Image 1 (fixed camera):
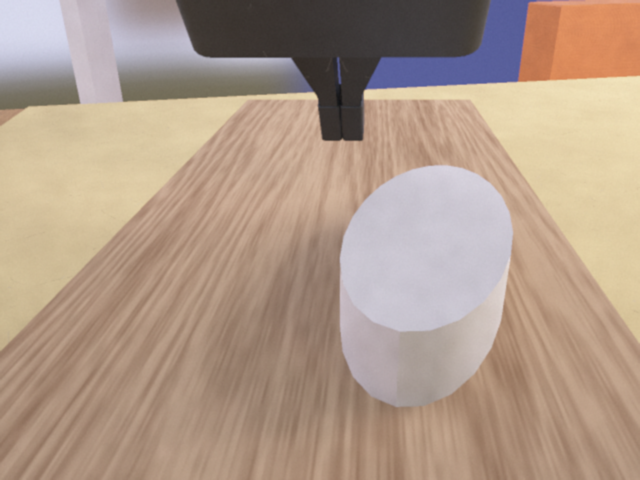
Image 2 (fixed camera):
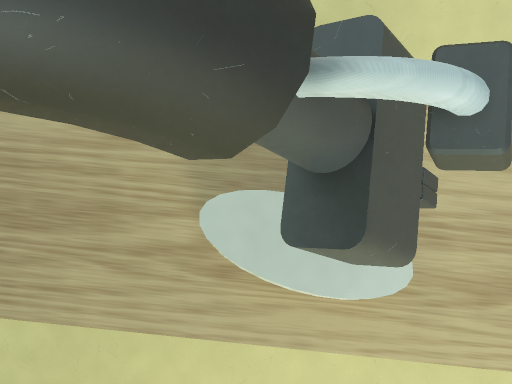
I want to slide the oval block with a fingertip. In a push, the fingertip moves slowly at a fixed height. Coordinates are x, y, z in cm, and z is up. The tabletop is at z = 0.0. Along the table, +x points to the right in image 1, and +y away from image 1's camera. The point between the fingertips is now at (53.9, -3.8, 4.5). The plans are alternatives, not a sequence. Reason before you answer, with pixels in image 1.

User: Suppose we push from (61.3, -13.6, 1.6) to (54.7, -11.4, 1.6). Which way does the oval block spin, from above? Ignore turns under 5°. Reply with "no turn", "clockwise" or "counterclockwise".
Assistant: Center of mass: (427, 255)
Path: (562, 276) to (371, 251)
Looking along the push, its line passes 0.8 cm left of the center of mass.
Pushing on the left turns it clockwise.
Answer: clockwise

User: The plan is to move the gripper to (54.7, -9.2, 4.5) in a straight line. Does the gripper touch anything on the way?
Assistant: Path of the gripper's tip: (343, 129) to (368, 163)
Height above the table: 4.5 cm to 4.5 cm
Nothing is in the way.
Answer: No.

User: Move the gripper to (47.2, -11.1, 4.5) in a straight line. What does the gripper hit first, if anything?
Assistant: Path of the gripper's tip: (343, 129) to (175, 183)
Height above the table: 4.5 cm to 4.5 cm
Nothing is in the way.
Answer: Nothing

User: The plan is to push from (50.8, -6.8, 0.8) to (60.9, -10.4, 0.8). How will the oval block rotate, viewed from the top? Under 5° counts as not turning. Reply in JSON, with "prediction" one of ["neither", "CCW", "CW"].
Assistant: Center of mass: (427, 255)
Path: (280, 222) to (519, 254)
Looking along the push, its line passes 2.2 cm left of the center of mass.
Pushing on the left turns it clockwise.
Answer: {"prediction": "CW"}

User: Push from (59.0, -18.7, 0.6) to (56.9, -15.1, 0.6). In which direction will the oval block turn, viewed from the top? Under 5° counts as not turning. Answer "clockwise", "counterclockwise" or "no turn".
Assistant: Center of mass: (427, 255)
Path: (544, 398) to (445, 326)
Looking along the push, its line passes 1.9 cm left of the center of mass.
Pushing on the left turns it clockwise.
Answer: clockwise
